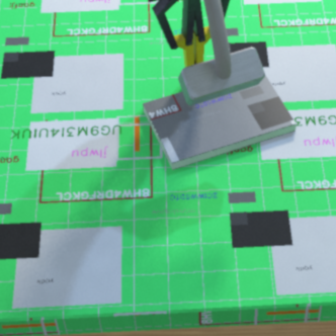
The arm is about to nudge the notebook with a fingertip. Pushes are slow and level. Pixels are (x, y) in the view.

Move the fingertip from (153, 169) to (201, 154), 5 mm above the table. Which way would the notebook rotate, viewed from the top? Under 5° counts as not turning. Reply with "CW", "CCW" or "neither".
CCW

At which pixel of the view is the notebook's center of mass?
(218, 117)

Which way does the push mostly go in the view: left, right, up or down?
right
